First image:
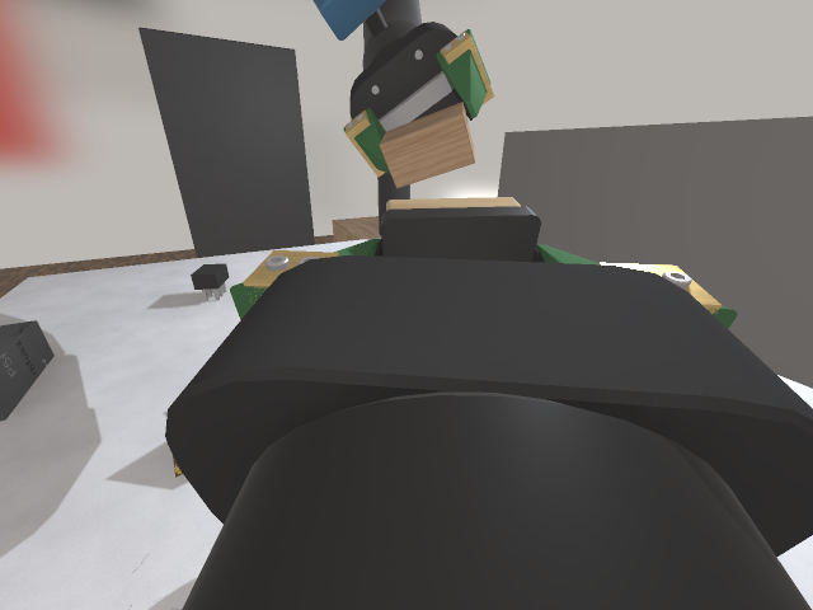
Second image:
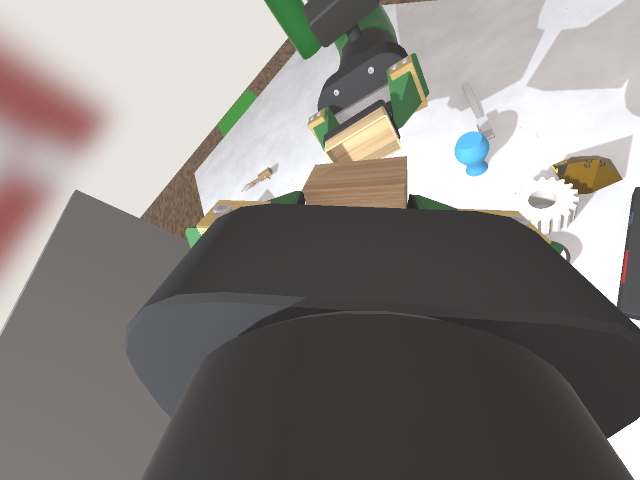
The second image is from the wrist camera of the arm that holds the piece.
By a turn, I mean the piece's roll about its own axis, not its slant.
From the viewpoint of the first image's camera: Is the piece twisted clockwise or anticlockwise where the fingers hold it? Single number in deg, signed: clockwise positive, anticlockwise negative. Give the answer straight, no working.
12
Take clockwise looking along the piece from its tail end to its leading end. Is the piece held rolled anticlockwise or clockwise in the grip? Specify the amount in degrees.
Anticlockwise, 12°
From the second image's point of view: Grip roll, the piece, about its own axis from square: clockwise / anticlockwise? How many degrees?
Anticlockwise, 12°
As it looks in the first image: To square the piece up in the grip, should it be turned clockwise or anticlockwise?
Anticlockwise
